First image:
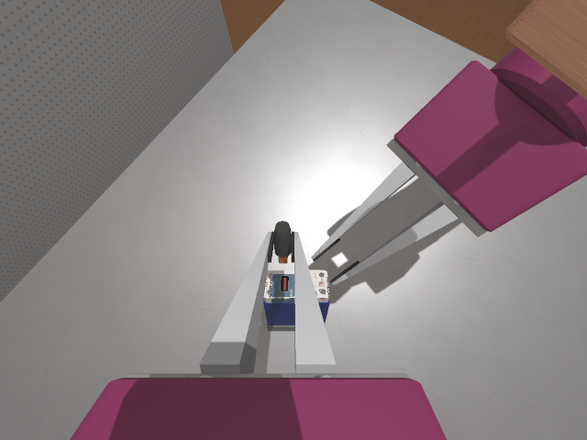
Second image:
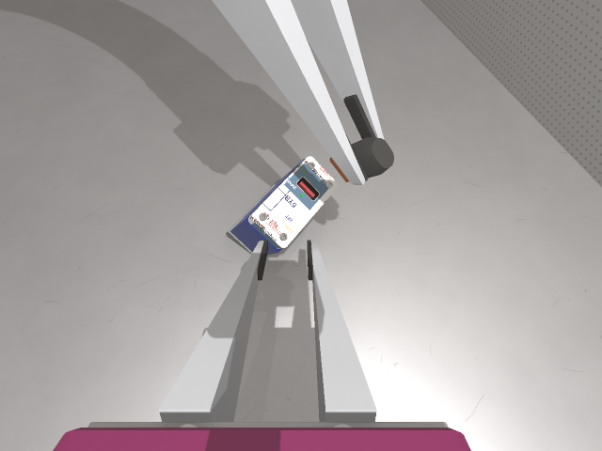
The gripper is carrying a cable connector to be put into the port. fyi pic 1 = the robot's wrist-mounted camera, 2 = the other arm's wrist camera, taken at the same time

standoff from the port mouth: 42 mm
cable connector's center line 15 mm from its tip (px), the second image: (360, 160)
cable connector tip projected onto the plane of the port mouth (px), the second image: (308, 188)
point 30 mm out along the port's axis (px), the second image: (330, 174)
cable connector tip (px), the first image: (283, 256)
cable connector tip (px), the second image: (341, 167)
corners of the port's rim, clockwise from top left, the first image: (281, 275), (288, 275), (288, 291), (280, 291)
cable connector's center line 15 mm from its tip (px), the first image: (282, 242)
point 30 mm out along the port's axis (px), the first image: (283, 264)
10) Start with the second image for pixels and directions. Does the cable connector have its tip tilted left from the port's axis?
yes
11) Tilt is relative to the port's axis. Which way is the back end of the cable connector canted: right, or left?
It's canted right.
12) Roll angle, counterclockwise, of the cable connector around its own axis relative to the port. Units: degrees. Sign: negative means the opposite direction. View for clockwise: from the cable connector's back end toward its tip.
0
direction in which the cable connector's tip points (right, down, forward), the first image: [0.00, 0.80, 0.60]
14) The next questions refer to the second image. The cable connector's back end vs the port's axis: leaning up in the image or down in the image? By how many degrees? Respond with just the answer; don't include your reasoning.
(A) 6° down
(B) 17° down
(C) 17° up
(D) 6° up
A
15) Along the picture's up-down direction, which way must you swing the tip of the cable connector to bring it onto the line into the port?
Downward
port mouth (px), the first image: (284, 283)
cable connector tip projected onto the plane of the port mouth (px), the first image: (284, 283)
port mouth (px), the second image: (308, 188)
